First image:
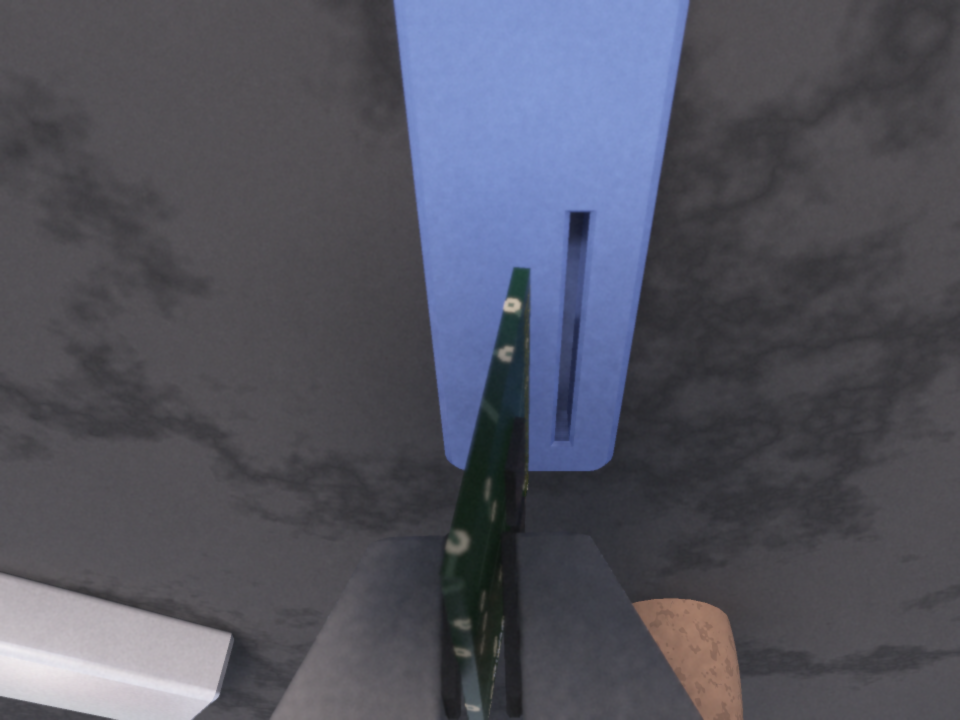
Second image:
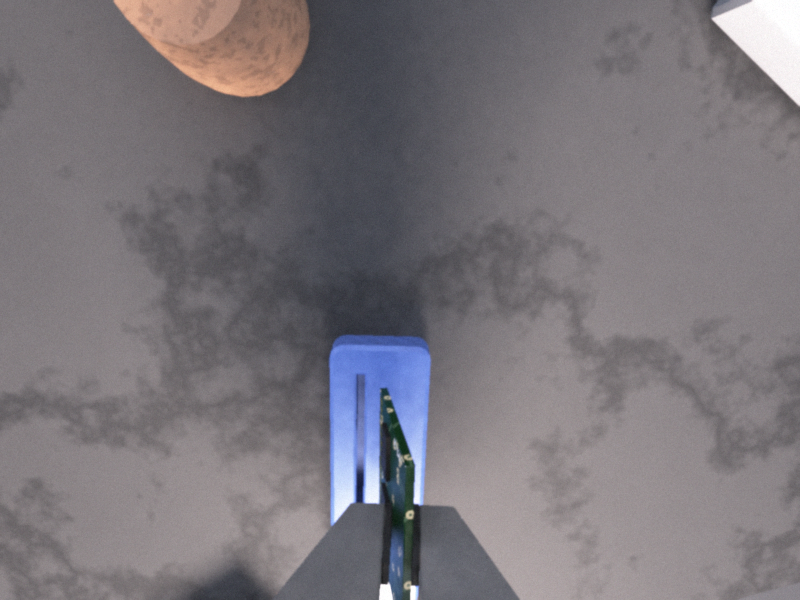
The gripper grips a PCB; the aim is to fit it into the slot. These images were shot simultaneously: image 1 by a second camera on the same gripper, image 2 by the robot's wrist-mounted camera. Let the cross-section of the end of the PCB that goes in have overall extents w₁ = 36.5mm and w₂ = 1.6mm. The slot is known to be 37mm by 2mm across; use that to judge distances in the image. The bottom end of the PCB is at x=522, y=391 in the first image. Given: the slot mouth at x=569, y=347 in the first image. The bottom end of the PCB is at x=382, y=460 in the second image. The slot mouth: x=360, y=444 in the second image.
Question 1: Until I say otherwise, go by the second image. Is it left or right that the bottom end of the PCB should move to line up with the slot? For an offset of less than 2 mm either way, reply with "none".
Left

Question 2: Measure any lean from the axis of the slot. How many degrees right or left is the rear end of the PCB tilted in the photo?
9.2° right.

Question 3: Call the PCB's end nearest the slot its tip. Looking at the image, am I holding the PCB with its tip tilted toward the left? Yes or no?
Yes

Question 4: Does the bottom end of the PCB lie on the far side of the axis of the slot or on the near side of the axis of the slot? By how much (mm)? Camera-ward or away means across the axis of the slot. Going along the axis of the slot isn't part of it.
0.5 mm to the near side

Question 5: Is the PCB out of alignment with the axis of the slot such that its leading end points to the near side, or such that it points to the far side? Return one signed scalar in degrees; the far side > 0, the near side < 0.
2.9
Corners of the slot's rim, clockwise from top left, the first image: x=570, y=215, x=590, y=215, x=569, y=444, x=554, y=444
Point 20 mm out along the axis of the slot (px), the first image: x=581, y=492
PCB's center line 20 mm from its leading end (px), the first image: x=490, y=556
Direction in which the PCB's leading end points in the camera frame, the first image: [0.19, -0.74, 0.65]
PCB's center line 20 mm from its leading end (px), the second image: x=397, y=518
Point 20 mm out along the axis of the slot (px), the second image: x=353, y=499
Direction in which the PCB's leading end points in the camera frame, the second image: [-0.18, -0.25, 0.95]
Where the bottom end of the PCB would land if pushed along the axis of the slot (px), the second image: x=383, y=444
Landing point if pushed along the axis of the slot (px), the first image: x=521, y=349

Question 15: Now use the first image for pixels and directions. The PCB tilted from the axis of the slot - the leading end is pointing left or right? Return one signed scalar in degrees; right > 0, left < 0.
9.4

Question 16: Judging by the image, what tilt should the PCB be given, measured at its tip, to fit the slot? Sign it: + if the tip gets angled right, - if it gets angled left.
-9.4°
